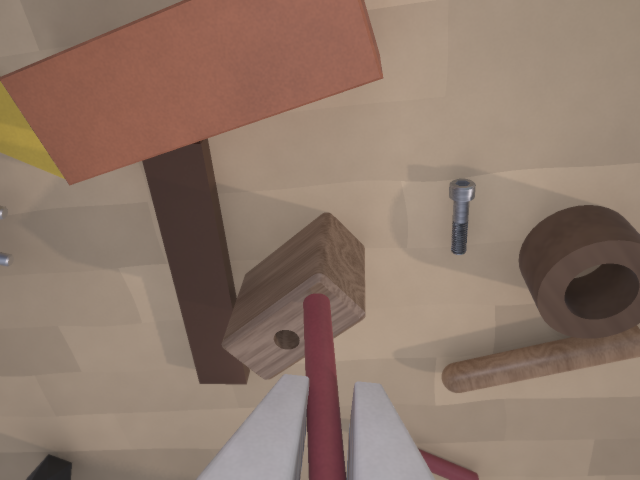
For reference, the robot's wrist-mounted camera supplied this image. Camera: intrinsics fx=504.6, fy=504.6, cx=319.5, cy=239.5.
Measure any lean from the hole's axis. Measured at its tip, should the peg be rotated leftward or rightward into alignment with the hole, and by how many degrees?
Rightward, 8°
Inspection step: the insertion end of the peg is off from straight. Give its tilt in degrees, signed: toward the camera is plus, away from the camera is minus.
5°
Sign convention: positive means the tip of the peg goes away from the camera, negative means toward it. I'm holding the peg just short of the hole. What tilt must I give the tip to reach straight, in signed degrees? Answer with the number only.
5
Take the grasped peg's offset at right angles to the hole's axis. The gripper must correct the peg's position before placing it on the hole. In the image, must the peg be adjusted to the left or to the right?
To the left
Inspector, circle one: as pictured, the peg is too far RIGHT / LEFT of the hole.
Right
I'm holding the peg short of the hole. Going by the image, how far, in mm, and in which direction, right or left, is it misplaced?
7 mm, right
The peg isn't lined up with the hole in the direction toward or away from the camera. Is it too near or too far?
Too near
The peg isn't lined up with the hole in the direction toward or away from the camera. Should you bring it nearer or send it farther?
Farther
